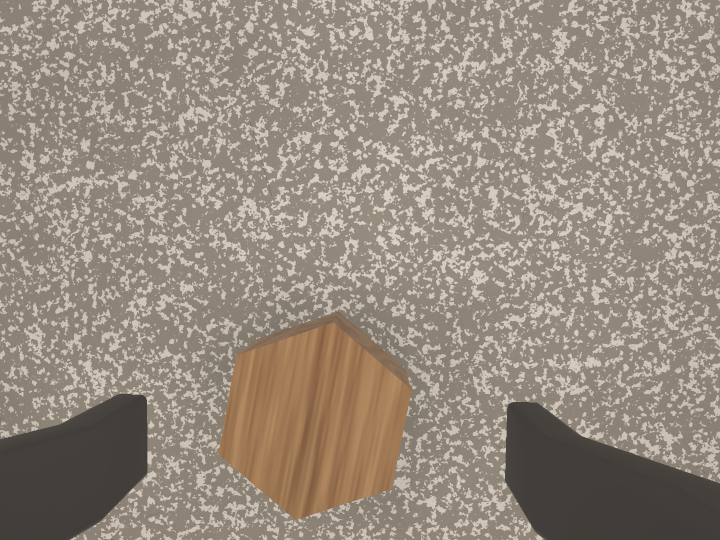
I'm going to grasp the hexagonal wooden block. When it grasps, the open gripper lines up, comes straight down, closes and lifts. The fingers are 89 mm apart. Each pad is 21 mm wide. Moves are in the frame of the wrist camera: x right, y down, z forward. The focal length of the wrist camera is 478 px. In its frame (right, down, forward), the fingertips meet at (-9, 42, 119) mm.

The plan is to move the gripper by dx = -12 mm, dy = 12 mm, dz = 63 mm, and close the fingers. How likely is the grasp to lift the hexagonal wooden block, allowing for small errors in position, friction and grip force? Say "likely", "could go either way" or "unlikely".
likely

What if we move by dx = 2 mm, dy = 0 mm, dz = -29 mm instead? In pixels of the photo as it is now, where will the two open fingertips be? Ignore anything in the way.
(91, 489) and (565, 500)
